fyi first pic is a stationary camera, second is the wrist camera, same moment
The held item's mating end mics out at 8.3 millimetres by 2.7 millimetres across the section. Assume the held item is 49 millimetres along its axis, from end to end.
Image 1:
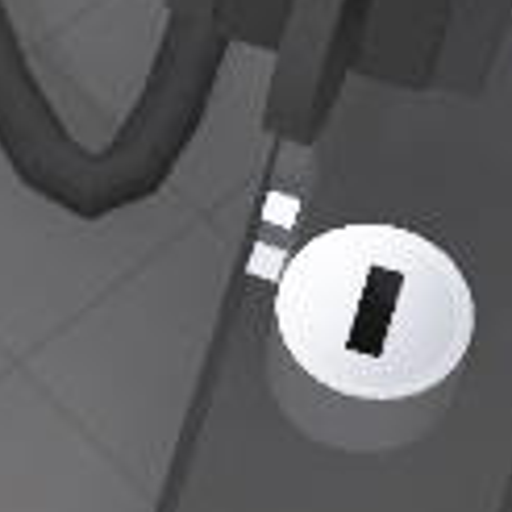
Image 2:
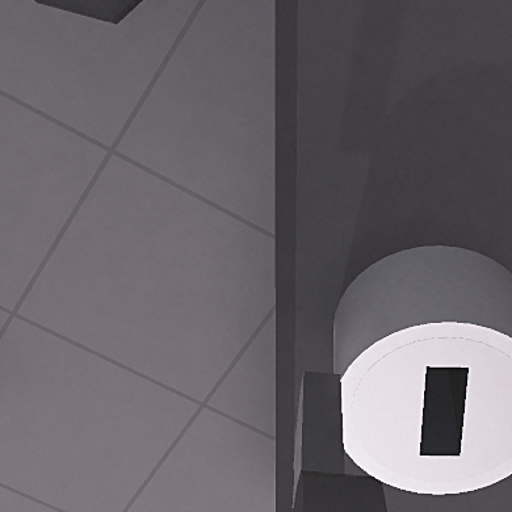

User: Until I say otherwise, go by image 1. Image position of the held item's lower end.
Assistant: (270, 267)

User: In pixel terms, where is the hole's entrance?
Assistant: (375, 311)

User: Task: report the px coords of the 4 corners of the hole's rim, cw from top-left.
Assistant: (370, 263), (406, 273), (380, 359), (344, 348)

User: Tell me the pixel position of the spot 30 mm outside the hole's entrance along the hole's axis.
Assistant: (419, 137)

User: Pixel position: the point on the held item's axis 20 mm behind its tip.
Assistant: (309, 113)

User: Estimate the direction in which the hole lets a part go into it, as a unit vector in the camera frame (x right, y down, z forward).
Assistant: [-0.06, 0.44, 0.90]

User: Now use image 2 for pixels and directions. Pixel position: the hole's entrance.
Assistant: (443, 412)

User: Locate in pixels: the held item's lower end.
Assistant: (316, 404)

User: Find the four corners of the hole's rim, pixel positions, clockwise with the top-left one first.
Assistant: (426, 366), (468, 367), (460, 456), (419, 455)

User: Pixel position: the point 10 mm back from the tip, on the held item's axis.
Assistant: (316, 474)

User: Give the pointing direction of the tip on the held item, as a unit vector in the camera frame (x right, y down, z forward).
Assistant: [-0.01, -0.26, 0.96]

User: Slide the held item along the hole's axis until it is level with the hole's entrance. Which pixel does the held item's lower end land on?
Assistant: (316, 400)

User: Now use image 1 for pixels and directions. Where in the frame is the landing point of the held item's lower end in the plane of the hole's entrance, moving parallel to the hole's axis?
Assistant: (269, 270)

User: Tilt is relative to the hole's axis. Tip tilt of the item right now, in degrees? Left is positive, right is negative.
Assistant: +2°

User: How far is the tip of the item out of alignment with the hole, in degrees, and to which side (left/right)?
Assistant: 2 degrees, left

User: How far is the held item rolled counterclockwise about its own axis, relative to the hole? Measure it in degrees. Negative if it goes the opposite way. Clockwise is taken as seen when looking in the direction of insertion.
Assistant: -5

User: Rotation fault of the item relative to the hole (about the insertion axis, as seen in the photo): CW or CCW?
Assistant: CW

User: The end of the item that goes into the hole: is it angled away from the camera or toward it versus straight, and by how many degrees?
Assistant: Toward the camera, 13°

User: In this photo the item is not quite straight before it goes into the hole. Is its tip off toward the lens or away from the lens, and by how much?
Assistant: Toward the lens, 13°

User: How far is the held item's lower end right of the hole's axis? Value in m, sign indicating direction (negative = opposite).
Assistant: -0.0097

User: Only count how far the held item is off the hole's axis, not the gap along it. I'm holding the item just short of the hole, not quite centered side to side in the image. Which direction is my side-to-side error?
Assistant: Leftward.

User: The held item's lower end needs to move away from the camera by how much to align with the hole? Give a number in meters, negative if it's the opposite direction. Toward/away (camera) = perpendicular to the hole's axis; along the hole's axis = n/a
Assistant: -0.0016

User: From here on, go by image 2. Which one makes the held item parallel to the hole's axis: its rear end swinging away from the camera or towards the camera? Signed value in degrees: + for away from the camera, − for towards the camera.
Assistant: 12

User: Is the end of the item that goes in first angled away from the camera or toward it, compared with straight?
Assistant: away
